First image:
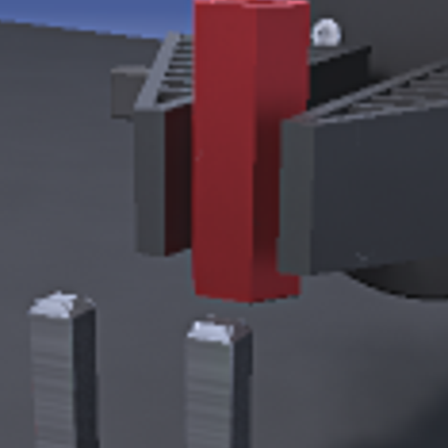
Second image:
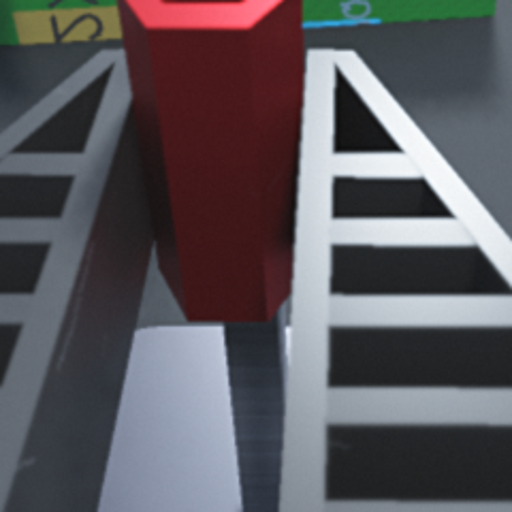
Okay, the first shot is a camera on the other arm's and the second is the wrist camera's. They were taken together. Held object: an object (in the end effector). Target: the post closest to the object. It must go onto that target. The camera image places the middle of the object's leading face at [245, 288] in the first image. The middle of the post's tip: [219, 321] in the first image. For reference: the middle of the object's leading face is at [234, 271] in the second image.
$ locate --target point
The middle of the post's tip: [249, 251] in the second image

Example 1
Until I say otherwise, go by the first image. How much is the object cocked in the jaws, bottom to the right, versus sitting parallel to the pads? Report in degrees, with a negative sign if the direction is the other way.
0
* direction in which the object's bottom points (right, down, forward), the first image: [-0.03, 0.90, 0.43]
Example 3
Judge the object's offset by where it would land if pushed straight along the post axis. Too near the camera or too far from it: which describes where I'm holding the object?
Too far from it.
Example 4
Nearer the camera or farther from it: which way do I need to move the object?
Nearer the camera.
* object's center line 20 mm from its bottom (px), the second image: [219, 114]
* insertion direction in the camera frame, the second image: [0.00, 0.82, 0.57]
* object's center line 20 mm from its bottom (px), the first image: [248, 123]
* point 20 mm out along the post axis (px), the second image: [237, 101]
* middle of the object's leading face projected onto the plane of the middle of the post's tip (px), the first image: [245, 311]
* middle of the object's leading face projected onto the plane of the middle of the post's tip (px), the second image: [236, 291]
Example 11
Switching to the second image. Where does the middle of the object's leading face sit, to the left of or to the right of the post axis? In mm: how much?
left, 1.7 mm
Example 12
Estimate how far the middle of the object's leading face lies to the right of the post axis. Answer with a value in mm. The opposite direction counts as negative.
-1.7
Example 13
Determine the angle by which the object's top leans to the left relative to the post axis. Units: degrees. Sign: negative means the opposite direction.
0
